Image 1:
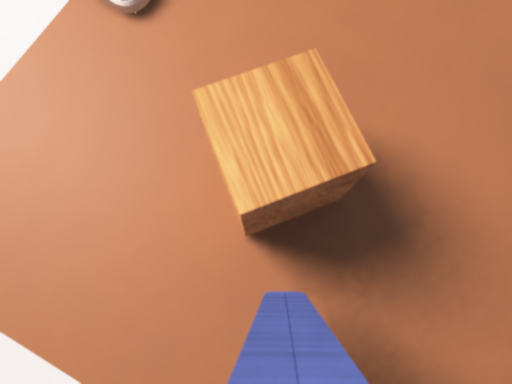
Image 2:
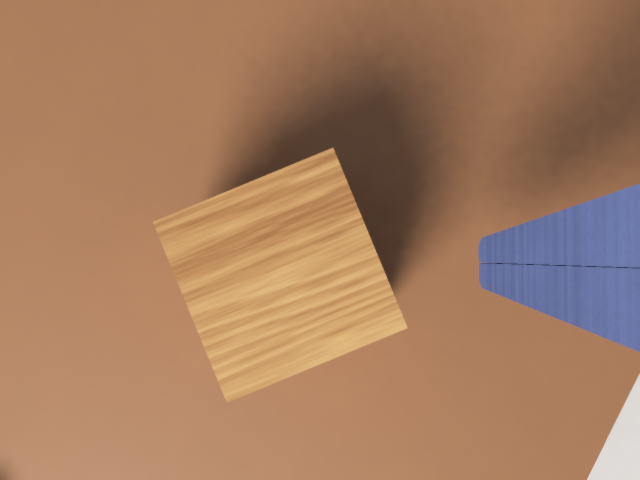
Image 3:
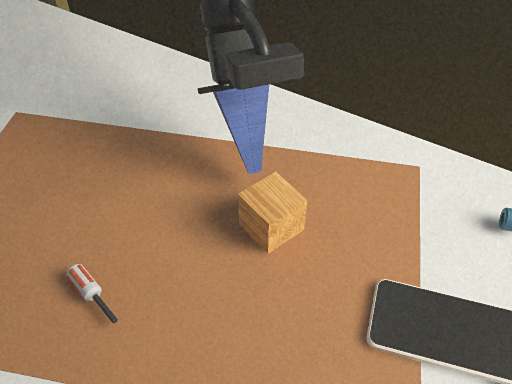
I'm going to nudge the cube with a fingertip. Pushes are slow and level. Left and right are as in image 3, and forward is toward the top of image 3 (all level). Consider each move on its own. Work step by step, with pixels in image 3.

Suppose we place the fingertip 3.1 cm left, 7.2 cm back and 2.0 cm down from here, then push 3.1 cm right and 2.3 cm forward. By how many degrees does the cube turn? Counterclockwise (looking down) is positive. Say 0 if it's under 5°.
Center of mass: [271, 212]
Path: [225, 235] to [255, 218]
Looking along the push, its line passes 1.6 cm left of the center of mass.
Pushing on the left turns it clockwise.
Answer: -38

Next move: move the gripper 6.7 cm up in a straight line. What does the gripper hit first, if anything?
Path of the gripper's tip: [254, 172] to [254, 128]
Height above the table: 2.7 cm to 9.4 cm
Nothing is in the way.
Answer: Nothing

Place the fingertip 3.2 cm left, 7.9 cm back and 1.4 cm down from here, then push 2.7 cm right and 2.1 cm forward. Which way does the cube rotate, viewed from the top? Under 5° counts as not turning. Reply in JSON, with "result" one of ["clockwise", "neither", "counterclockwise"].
Center of mass: [271, 212]
Path: [223, 236] to [249, 220]
Looking along the push, its line passes 1.4 cm left of the center of mass.
Pushing on the left turns it clockwise.
Answer: {"result": "clockwise"}

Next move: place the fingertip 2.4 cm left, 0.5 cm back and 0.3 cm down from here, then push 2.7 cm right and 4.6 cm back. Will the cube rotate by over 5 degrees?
Center of mass: [271, 212]
Path: [233, 177] to [256, 209]
Looking along the push, its line passes 1.1 cm right of the center of mass.
Pushing on the right turns it counterclockwise.
Answer: Yes.

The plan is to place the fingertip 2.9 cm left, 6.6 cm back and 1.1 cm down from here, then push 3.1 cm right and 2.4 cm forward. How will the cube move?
Center of mass: [271, 212]
Path: [227, 225] to [255, 207]
Looking along the push, its line passes 2.2 cm left of the center of mass.
Pushing on the left turns it clockwise.
Answer: It slides, and turns clockwise by about 40° (seen from above).
